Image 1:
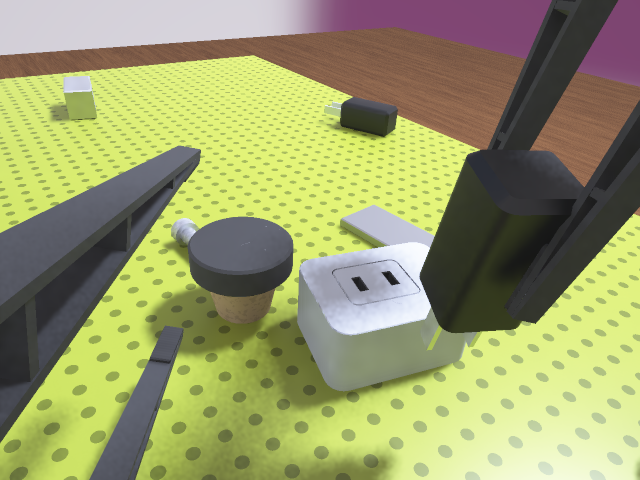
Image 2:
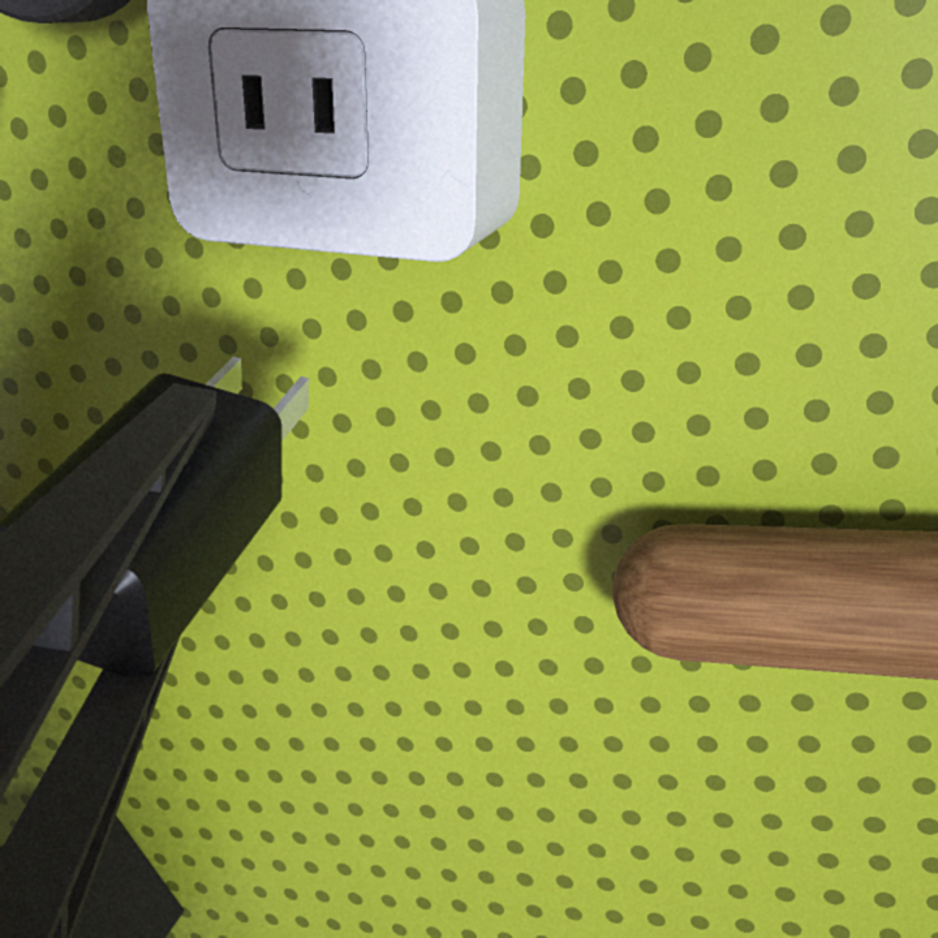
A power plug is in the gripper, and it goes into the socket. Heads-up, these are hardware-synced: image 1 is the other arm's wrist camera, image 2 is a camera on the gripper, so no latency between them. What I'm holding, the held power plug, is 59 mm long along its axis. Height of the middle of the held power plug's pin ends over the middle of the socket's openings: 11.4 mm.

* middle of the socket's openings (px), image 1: (375, 280)
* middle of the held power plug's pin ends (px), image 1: (445, 340)
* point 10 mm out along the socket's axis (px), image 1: (378, 258)
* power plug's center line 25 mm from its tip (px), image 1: (476, 282)
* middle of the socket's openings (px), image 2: (288, 104)
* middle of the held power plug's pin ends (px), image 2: (272, 381)
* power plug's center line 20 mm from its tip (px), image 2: (214, 446)
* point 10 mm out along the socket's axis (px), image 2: (257, 109)
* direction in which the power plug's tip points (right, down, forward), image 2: [0.30, -0.58, 0.76]
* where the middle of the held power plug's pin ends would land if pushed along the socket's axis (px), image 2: (302, 360)
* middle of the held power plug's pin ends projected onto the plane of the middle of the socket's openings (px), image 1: (438, 367)

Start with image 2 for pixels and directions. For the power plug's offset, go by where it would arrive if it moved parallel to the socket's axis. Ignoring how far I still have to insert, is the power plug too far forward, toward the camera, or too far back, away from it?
It's too far back.

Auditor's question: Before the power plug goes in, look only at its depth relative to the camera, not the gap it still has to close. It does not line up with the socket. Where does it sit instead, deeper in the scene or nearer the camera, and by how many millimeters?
Deeper in the scene, 19.0 mm

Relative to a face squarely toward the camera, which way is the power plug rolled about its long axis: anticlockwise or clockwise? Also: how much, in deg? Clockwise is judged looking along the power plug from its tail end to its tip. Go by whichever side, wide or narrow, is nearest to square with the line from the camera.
33 deg anticlockwise

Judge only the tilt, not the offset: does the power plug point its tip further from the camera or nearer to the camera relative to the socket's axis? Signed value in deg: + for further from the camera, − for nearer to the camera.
-4

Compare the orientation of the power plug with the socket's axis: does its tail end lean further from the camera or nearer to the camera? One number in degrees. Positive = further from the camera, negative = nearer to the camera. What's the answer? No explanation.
4

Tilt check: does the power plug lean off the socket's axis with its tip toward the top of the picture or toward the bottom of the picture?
up

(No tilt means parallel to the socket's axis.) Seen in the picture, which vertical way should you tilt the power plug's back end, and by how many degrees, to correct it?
Up, 10°

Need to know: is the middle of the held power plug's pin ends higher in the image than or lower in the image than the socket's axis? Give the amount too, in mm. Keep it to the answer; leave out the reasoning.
39.8 mm lower

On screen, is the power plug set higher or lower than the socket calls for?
lower

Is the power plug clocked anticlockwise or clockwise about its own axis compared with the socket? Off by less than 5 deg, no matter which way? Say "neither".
clockwise

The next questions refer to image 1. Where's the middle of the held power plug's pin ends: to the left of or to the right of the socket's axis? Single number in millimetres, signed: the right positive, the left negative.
25.6

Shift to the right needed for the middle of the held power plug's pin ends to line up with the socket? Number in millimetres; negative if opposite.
-25.6
